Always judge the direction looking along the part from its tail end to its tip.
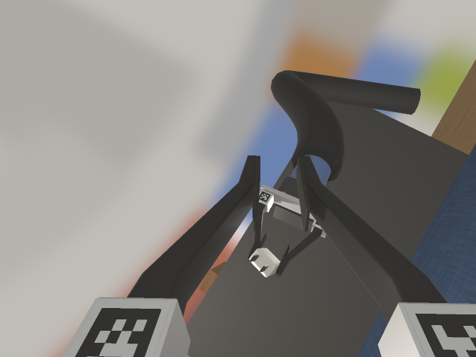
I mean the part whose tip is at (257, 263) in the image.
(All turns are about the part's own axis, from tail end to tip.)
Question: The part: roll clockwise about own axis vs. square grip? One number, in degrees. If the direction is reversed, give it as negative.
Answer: -17.5
